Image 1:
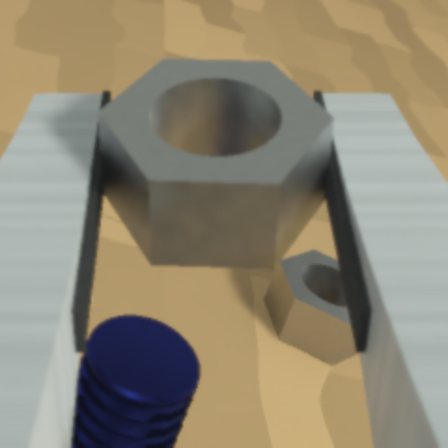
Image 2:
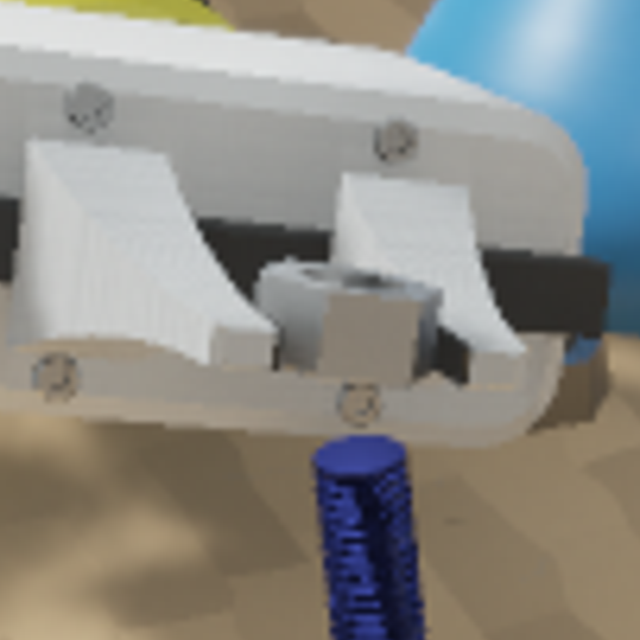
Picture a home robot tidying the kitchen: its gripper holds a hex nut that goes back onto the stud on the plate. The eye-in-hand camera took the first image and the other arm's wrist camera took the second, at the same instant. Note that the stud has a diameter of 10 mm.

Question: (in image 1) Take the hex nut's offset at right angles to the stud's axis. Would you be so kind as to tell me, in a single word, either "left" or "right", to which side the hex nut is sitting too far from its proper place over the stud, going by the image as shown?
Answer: right
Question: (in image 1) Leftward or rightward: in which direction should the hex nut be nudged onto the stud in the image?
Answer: Leftward
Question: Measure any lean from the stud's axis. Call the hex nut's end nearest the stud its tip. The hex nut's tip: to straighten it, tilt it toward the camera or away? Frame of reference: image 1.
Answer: Toward, by 13°.
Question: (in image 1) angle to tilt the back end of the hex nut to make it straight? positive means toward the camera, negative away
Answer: -13°
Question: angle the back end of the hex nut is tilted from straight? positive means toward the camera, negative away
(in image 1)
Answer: +13°
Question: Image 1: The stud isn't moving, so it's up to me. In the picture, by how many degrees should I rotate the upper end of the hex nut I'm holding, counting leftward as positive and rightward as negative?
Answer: -14°
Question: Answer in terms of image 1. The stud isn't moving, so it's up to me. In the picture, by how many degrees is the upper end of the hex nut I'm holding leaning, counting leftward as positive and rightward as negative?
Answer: 14°
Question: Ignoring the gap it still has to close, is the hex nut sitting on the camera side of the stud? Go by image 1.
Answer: No
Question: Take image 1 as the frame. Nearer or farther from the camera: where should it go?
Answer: nearer
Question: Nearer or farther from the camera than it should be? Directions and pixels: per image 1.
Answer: farther
